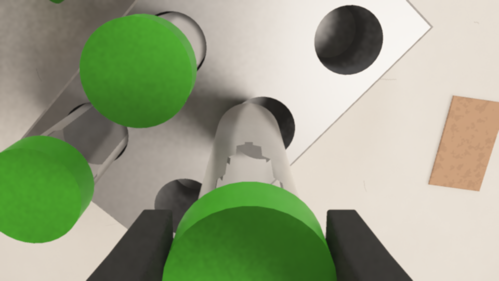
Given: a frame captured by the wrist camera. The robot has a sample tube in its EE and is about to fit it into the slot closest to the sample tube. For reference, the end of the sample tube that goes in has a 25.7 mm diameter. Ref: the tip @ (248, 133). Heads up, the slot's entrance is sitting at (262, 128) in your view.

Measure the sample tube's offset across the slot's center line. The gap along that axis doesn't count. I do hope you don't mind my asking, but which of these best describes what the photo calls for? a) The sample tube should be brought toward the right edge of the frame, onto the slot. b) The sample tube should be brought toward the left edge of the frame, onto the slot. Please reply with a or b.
a
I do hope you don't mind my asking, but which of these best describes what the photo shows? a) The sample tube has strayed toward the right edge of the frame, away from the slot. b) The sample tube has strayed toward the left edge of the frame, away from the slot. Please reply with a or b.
b
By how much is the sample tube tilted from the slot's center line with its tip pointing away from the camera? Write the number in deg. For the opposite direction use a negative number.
3.3
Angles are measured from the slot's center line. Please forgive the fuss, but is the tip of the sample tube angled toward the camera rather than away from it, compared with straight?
No
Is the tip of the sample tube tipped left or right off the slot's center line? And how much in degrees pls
Left, 0.4°
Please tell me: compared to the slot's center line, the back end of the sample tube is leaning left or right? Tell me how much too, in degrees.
Right, 0.4°
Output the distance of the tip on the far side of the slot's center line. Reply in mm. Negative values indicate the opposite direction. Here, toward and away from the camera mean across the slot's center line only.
0
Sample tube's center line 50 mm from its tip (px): (248, 170)
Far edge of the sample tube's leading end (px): (249, 160)
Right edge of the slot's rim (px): (295, 127)
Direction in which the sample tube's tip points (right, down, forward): [0.00, -0.25, 0.97]
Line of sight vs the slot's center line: 16.3°
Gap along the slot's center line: 6 mm
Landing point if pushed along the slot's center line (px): (248, 129)
